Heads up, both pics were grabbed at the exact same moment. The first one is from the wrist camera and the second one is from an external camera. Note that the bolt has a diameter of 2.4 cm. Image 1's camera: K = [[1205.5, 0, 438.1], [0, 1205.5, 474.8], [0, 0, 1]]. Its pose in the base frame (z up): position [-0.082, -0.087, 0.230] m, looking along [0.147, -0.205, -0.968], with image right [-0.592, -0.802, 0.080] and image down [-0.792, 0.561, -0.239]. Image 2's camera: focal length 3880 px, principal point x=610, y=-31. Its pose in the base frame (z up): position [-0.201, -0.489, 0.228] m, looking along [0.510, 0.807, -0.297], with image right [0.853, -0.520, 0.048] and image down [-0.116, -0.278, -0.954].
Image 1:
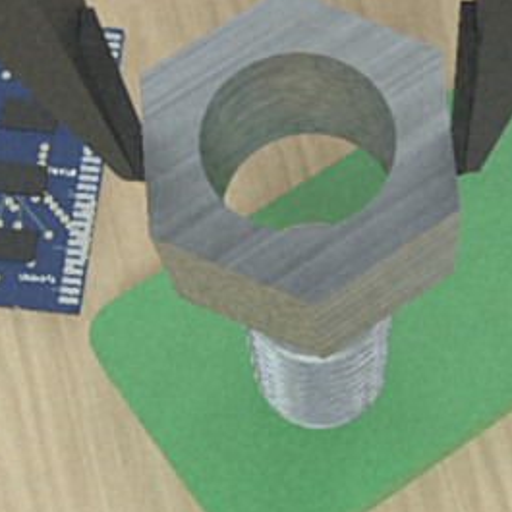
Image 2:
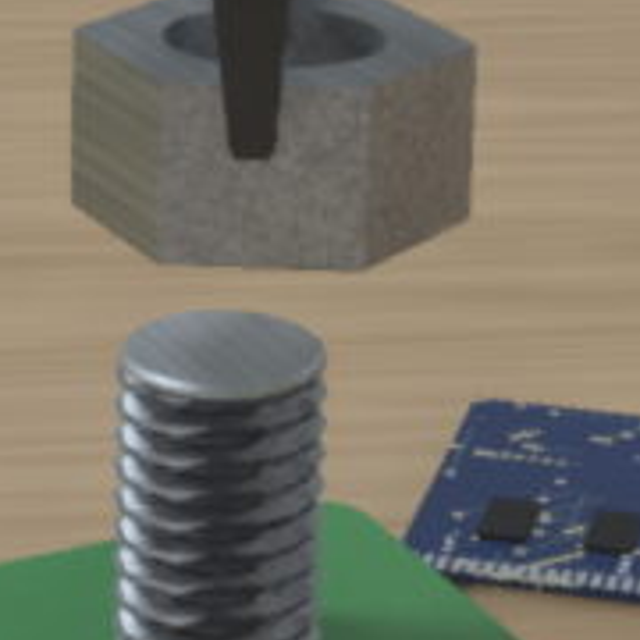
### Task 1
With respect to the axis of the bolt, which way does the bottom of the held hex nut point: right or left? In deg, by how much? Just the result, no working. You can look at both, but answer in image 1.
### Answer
Right, 3°
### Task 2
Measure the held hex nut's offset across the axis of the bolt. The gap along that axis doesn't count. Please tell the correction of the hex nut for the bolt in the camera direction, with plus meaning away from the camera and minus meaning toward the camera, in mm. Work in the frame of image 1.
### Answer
-5 mm
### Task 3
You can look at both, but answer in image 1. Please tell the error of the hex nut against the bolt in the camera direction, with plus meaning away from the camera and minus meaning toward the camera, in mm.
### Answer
+5 mm
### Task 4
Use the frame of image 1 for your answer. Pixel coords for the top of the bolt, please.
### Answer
x=315, y=290
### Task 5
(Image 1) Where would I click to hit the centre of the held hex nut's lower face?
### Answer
x=310, y=212
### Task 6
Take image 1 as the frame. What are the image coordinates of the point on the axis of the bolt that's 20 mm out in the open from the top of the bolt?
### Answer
x=313, y=233
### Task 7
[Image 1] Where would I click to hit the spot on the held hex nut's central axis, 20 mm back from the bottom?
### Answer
x=298, y=141
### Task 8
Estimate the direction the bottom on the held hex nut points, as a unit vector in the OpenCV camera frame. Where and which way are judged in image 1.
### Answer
[-0.03, 0.24, 0.97]
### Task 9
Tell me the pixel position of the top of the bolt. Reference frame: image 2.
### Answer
x=222, y=346
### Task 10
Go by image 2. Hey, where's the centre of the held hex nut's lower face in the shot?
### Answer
x=270, y=213
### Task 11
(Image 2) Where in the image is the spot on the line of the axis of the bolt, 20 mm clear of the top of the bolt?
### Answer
x=226, y=179
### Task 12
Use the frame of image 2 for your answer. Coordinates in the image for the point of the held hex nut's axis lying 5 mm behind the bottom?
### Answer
x=271, y=170
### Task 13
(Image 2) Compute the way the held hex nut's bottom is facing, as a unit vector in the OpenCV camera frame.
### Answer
[-0.05, 0.97, 0.25]
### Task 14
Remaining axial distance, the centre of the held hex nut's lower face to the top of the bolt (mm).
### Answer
16 mm
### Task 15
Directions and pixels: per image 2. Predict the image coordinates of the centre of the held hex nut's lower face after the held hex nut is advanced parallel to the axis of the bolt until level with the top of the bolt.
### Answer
x=267, y=348
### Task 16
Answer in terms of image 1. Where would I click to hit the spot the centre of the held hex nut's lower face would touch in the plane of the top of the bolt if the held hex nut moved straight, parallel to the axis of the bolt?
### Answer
x=312, y=260
